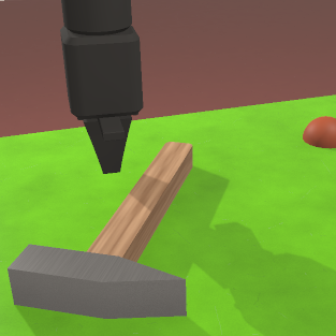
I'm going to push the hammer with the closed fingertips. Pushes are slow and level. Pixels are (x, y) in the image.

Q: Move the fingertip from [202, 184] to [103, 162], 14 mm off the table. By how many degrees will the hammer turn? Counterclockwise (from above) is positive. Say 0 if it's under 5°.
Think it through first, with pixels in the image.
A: In the image, it goes mostly left.
The center of mass is at [93, 273].
The push's line passes above the center of mass.
Pushing left, above the center of mass, turns it counterclockwise.
Answer: 27
